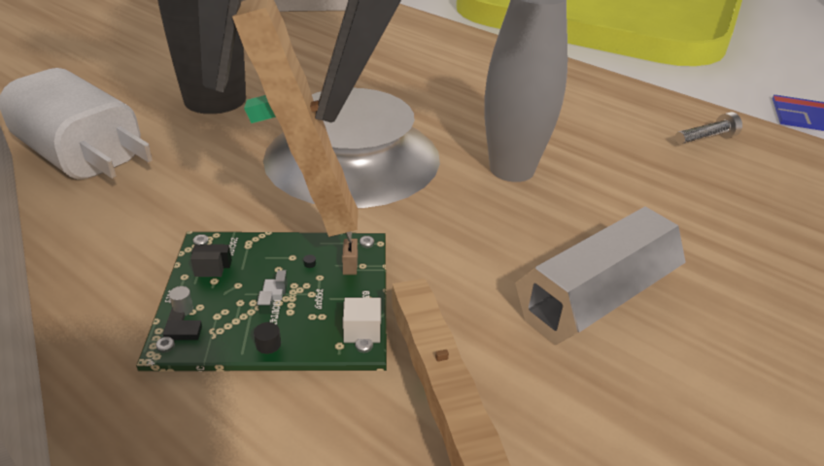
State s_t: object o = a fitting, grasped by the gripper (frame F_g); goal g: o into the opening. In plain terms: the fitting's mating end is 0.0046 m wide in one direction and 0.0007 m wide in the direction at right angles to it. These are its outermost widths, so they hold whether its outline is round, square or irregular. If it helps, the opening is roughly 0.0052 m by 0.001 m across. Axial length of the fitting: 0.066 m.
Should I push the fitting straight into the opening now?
Not yet. Tilt the fitting's rear end 17° right, pivoting on its lower end. Then guide it straight in.
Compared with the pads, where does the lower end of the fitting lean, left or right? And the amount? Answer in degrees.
right, 34°
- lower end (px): (350, 237)
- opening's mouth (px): (349, 246)
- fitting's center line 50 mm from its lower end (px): (280, 72)
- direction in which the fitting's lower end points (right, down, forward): [0.25, 0.74, 0.62]
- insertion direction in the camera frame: [-0.04, 0.78, 0.62]
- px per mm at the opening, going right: 3.7
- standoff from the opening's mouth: 0.003 m
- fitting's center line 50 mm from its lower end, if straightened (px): (345, 63)
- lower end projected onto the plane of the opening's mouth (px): (350, 246)
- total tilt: 17°
